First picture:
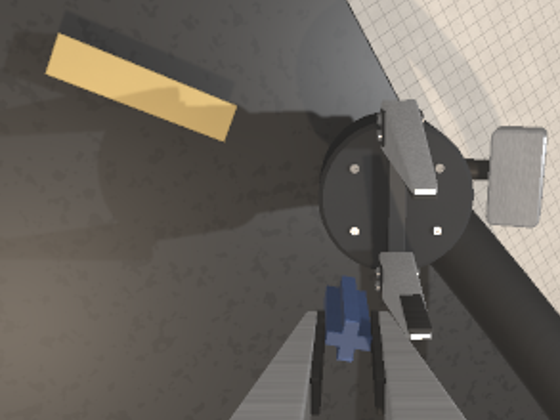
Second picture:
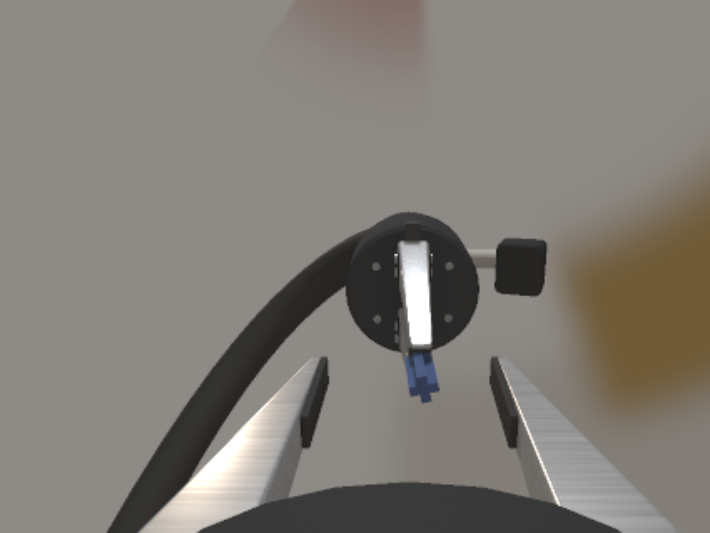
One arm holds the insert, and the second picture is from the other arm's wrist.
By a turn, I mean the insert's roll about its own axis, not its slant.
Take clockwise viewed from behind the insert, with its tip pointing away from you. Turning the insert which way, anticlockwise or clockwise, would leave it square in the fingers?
anticlockwise
